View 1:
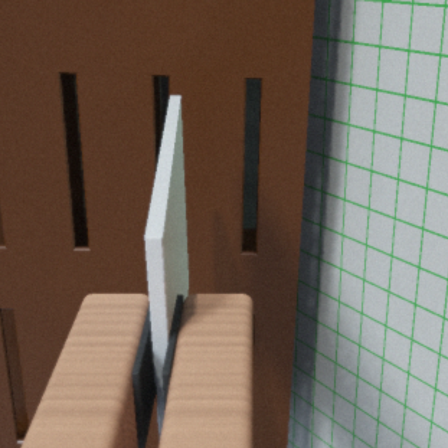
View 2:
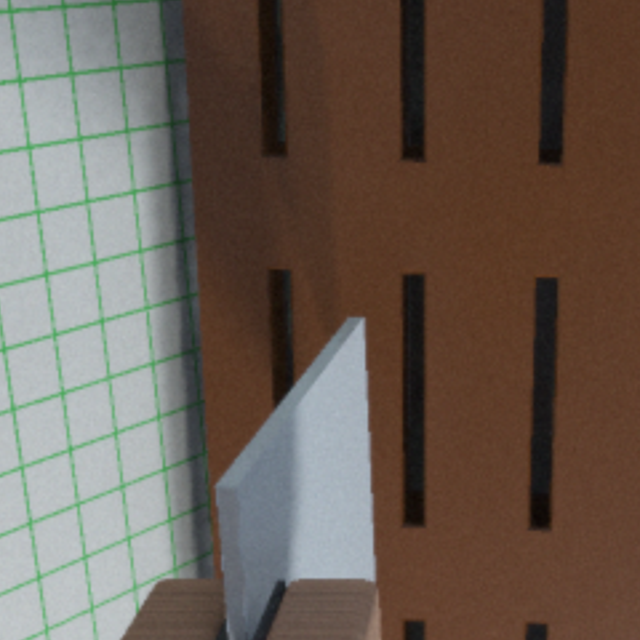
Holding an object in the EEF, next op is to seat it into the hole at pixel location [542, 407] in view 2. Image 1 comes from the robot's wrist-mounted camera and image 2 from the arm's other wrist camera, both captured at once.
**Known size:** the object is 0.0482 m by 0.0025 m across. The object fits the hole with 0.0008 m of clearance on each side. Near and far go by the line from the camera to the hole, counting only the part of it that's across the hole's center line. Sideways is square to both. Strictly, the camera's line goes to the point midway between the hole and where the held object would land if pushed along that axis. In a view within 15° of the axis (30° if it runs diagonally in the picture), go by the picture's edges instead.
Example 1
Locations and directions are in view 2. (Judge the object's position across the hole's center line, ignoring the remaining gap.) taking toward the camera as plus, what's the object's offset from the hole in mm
-6.8 mm
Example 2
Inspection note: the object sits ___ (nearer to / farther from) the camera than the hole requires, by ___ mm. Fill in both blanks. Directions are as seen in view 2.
Farther from, 6.8 mm
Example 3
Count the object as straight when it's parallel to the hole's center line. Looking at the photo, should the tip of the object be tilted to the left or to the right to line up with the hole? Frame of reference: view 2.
To the left.
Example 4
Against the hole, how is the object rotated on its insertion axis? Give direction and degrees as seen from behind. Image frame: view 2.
Anticlockwise 1.6°
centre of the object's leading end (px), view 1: [180, 193]
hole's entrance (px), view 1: [75, 166]
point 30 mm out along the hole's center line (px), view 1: [51, 201]
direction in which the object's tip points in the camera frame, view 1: [-0.05, -0.50, 0.87]
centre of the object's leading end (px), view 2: [362, 452]
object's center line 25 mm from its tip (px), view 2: [337, 499]
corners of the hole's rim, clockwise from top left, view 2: [535, 277], [558, 277], [549, 529], [528, 528]
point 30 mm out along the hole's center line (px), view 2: [542, 456]
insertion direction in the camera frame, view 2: [0.00, -0.37, 0.93]
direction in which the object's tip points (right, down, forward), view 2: [0.05, -0.36, 0.93]
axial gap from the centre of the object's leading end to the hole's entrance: 25.9 mm
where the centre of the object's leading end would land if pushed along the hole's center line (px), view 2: [377, 410]
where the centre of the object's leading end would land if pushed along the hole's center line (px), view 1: [187, 163]
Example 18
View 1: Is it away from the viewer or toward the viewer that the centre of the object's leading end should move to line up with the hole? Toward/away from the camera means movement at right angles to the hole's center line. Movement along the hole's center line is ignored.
away
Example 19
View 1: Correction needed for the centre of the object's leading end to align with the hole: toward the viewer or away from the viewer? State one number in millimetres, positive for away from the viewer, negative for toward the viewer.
15.4
